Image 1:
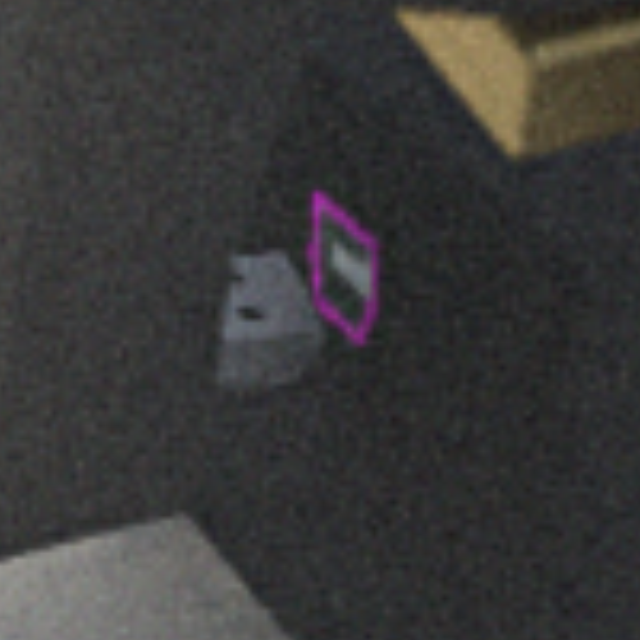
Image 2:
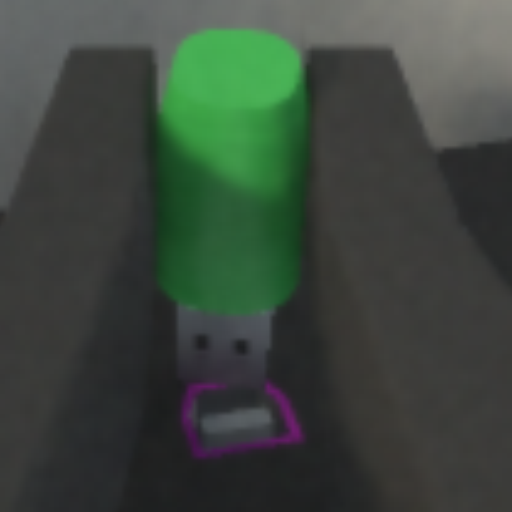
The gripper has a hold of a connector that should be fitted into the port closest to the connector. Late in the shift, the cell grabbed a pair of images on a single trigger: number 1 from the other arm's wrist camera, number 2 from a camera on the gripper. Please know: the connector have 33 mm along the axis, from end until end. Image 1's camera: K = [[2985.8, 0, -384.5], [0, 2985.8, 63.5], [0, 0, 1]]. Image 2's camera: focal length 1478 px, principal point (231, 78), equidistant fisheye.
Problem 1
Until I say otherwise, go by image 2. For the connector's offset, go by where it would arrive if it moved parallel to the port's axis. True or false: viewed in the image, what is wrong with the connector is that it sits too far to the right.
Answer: False

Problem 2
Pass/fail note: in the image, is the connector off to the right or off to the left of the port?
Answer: Off to the left

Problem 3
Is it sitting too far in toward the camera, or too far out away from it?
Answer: Too far out away from it

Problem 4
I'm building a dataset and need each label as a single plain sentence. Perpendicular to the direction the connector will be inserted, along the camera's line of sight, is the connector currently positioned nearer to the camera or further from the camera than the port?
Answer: It is positioned further from the camera.

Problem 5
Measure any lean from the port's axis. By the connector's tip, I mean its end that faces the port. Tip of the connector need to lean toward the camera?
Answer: Yes

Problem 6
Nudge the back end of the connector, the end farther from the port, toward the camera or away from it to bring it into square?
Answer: Away from it

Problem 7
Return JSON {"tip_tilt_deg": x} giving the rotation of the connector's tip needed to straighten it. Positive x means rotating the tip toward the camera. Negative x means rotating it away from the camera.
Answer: {"tip_tilt_deg": 6}

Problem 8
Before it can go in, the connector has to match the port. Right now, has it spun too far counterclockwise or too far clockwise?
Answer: clockwise

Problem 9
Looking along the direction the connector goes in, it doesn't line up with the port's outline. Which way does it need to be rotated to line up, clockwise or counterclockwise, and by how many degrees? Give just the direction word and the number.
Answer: counterclockwise 21

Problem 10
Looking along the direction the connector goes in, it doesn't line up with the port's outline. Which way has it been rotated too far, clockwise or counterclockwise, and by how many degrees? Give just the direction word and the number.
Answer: clockwise 21
